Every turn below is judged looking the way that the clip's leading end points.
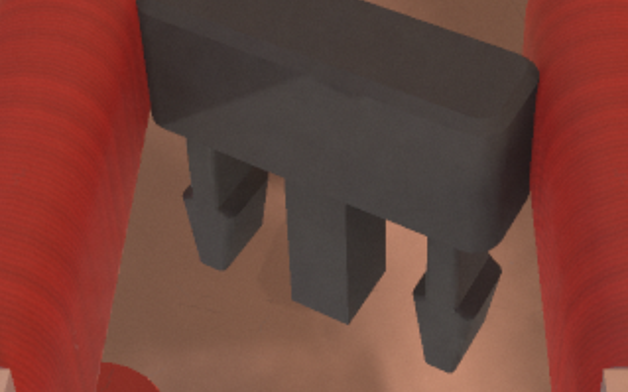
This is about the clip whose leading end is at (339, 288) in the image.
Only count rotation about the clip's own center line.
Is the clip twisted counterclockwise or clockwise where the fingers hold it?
clockwise
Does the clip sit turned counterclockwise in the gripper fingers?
no
